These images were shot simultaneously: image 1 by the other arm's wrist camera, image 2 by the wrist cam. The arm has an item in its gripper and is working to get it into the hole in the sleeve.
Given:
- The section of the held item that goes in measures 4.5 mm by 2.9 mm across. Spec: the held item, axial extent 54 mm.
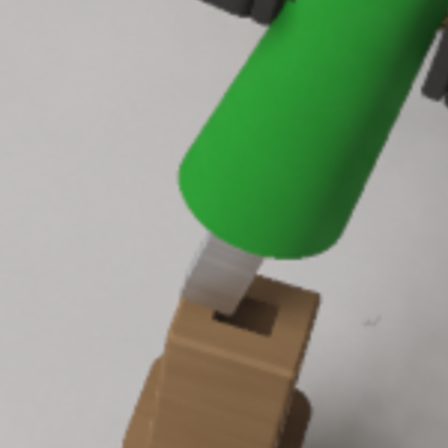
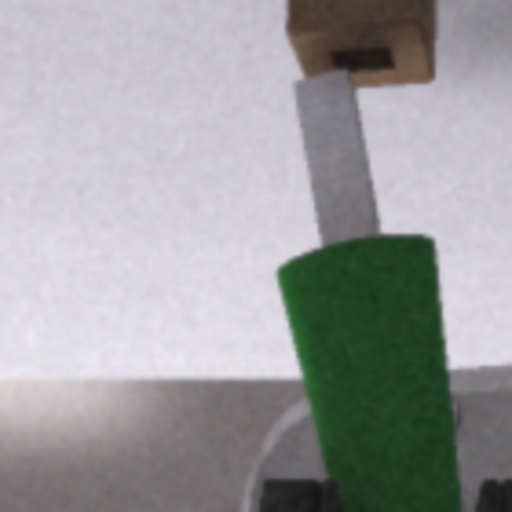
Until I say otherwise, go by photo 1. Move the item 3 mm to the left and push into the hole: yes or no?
No. That move goes the wrong way. Swing the item's tail end 9° to the left and 8° away from the viewer, pivoting on its tip. Twist it 3° clockwise, as seen from its tail end. Shift the item 3 mm to the right. Then guide it straight in.
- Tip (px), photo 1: (208, 292)
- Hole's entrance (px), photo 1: (245, 313)
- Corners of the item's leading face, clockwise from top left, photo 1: (187, 268), (239, 287), (230, 317), (178, 297)
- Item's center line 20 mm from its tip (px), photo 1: (282, 160)
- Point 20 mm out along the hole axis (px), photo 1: (287, 143)
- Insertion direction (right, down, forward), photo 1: [-0.06, 0.61, 0.79]
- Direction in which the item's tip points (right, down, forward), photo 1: [-0.18, 0.46, 0.87]
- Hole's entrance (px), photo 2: (362, 60)
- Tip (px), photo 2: (323, 81)
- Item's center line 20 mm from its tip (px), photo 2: (366, 318)
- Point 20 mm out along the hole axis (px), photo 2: (357, 294)
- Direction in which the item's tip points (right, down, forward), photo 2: [-0.17, -0.97, 0.15]
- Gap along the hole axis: 1 mm
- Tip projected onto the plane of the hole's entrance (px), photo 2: (324, 65)
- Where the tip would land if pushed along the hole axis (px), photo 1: (206, 303)
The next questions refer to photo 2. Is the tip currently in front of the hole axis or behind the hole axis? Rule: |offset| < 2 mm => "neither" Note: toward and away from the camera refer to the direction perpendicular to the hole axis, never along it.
neither
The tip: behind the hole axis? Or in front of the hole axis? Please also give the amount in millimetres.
1 mm behind
